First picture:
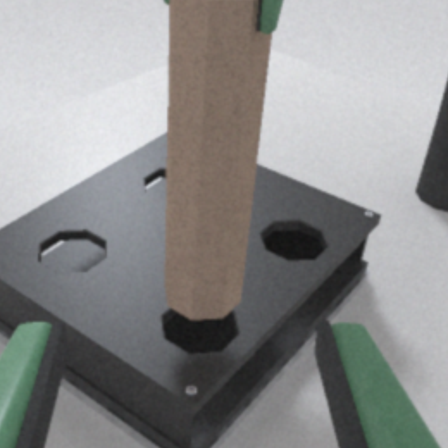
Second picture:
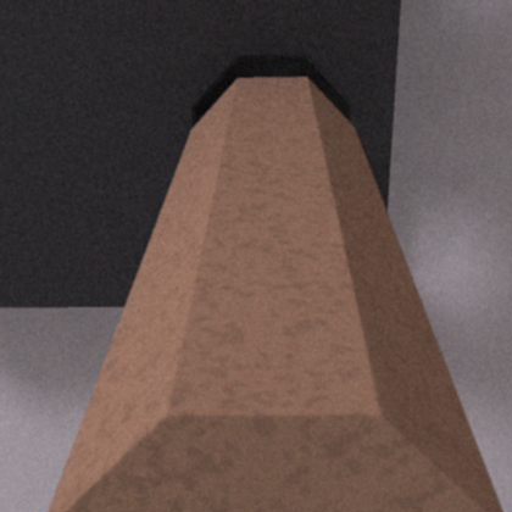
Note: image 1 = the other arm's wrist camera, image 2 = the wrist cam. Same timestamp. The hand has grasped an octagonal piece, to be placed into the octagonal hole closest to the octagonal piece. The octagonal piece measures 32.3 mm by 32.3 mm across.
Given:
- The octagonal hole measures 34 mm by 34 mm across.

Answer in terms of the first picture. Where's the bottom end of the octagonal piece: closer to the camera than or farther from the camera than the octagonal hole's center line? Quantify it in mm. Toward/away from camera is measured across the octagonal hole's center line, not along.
0.0 mm
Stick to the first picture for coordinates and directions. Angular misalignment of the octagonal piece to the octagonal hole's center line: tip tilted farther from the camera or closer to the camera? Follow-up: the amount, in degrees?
0°
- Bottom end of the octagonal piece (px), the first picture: (202,293)
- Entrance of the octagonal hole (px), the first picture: (200,324)
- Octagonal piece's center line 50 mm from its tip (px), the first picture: (208,200)
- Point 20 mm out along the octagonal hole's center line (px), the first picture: (202,292)
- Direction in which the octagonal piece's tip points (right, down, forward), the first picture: [-0.02, 0.77, 0.64]
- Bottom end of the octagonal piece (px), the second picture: (272,162)
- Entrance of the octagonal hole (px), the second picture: (272,141)
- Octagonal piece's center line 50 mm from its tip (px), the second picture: (273,241)
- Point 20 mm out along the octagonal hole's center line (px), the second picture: (272,163)
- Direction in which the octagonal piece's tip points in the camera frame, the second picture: [0.02, -0.51, 0.86]
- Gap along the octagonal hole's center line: 19.7 mm
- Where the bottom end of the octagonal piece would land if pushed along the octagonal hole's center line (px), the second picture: (272,141)
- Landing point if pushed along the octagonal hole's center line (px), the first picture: (200,324)
